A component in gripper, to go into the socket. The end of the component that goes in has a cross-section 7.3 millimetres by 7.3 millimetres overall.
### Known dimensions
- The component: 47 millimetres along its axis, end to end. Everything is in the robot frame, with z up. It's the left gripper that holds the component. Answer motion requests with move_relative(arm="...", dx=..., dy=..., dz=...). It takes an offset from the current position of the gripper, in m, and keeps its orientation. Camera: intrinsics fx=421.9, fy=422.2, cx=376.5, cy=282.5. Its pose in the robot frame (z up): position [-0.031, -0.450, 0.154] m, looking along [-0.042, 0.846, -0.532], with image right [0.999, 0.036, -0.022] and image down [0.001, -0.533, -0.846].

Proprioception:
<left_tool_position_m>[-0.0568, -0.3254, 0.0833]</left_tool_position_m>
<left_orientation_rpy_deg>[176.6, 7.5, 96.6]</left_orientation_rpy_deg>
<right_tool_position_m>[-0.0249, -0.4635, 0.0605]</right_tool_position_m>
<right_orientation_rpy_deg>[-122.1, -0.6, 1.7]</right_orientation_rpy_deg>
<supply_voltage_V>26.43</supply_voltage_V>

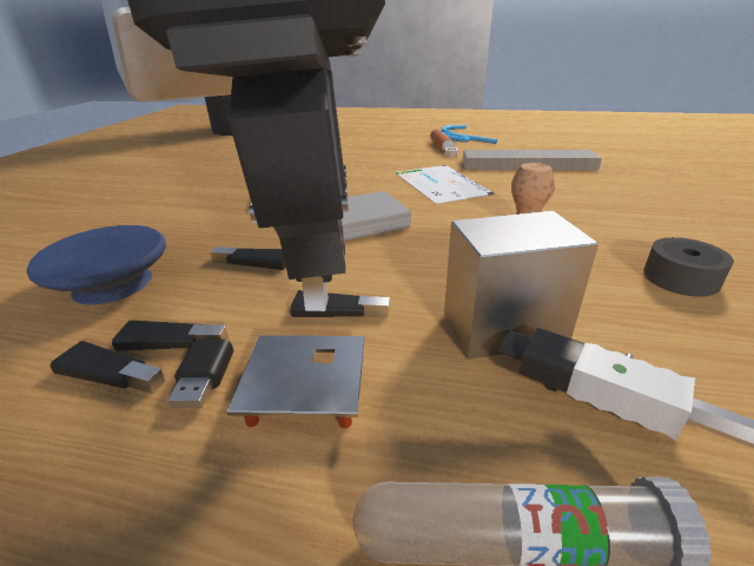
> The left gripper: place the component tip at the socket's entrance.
move_relative(arm="left", dx=0.0003, dy=-0.0001, dz=-0.0246)

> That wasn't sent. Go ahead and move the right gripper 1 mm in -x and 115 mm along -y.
move_relative(arm="right", dx=-0.0010, dy=-0.1150, dz=0.0000)
